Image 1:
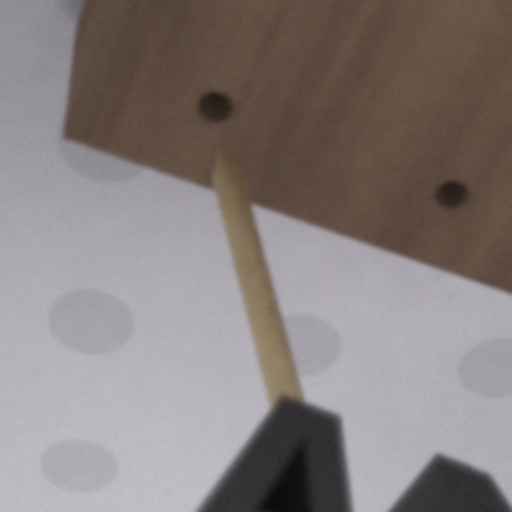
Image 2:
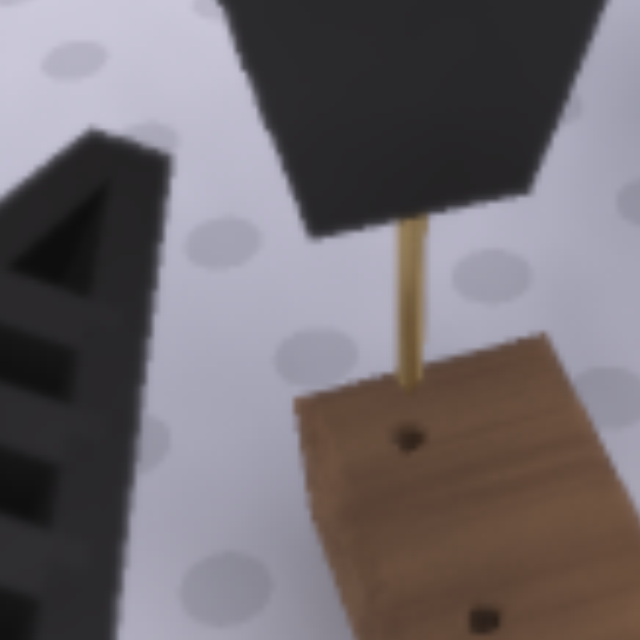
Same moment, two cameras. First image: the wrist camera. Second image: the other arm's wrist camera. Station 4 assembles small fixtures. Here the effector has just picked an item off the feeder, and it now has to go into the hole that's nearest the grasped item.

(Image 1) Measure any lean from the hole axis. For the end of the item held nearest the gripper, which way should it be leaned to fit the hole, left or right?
left
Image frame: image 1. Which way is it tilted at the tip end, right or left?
left
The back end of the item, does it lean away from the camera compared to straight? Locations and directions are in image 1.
Yes
